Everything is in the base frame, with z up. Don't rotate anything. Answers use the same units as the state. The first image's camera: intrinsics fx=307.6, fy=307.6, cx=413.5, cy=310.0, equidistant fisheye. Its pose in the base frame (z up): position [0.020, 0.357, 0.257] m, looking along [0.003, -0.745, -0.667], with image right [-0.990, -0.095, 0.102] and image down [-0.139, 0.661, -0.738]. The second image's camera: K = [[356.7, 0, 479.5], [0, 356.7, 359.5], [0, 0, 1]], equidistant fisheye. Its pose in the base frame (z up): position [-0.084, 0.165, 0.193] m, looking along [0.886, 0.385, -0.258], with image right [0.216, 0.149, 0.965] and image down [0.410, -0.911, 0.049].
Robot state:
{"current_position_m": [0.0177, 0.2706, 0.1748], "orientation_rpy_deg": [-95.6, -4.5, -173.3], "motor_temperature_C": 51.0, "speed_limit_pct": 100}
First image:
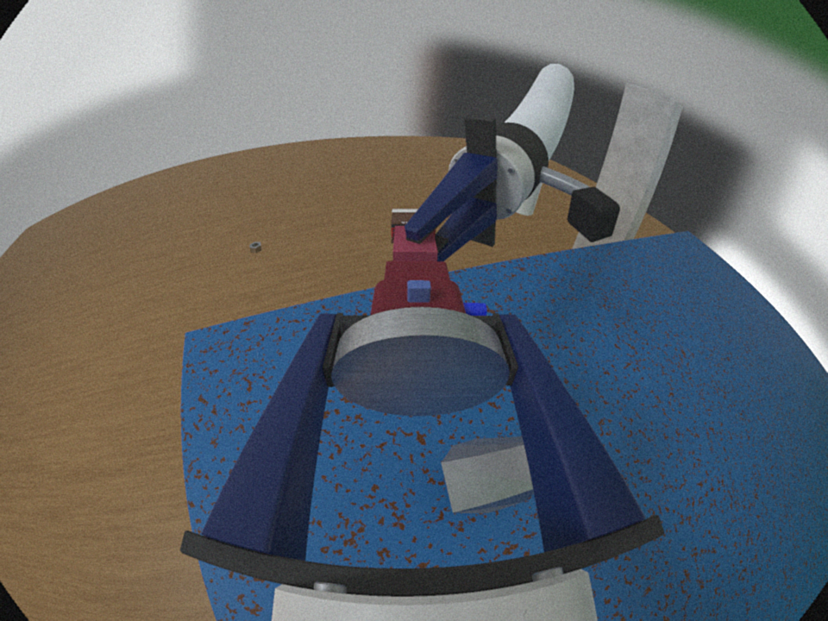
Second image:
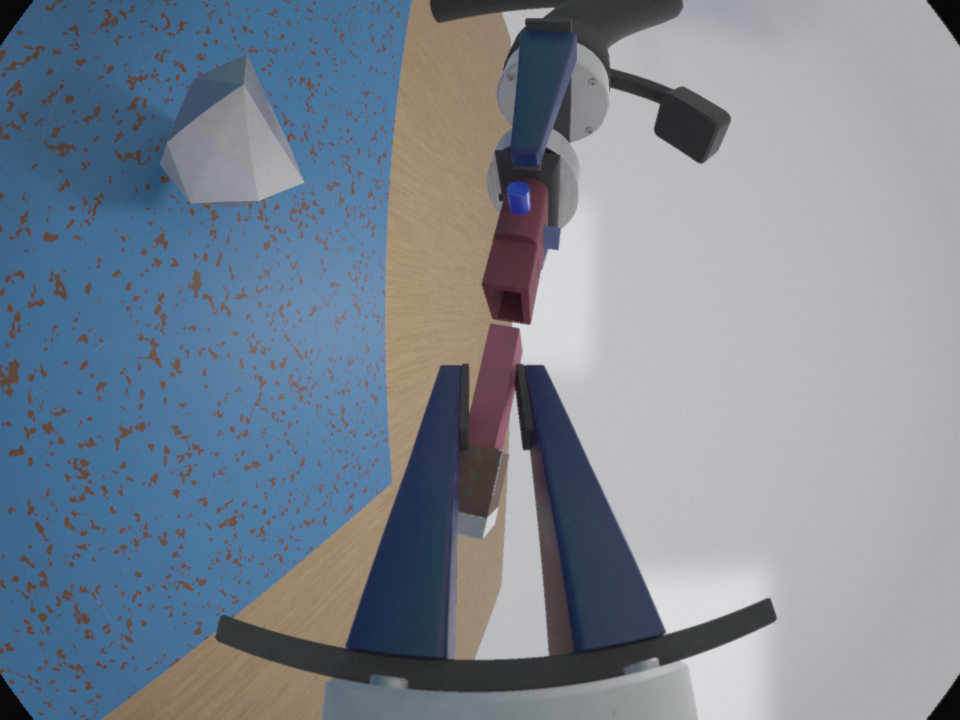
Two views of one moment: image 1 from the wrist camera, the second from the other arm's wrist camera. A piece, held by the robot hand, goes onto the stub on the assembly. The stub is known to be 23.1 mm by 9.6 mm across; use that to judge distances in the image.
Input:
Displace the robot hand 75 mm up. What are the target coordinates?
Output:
[0.0177, 0.2706, 0.2498]

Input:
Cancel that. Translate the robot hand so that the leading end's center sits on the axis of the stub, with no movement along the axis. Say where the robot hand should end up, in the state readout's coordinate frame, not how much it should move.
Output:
[0.0181, 0.2704, 0.1769]
